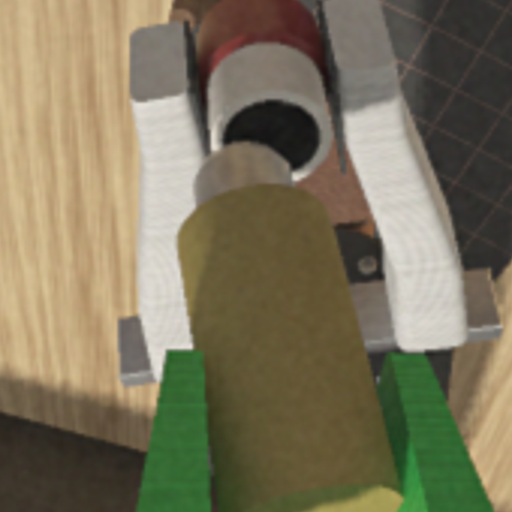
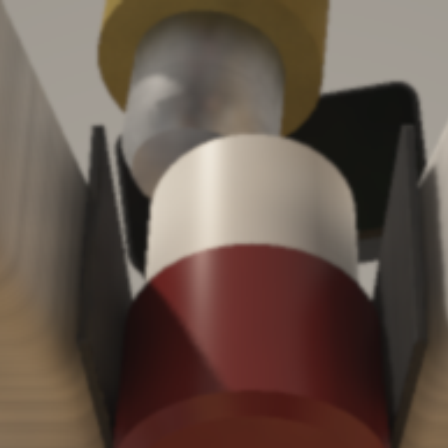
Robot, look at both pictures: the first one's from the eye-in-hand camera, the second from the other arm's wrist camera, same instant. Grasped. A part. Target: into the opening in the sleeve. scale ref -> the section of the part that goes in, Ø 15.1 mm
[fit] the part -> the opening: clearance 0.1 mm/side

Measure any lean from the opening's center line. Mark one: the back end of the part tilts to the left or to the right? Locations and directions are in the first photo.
right
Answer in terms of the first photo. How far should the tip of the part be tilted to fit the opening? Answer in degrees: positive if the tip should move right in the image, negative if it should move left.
+5.5°
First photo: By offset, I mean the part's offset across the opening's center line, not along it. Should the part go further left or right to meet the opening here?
right
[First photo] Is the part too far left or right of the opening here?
left
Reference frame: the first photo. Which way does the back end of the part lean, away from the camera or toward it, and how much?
Away from the camera, 10.2 degrees.
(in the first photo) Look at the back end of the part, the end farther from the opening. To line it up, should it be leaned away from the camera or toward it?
Toward it
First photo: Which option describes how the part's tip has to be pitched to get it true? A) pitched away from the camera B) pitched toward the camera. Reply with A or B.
A
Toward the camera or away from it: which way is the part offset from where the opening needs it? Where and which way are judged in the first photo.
Away
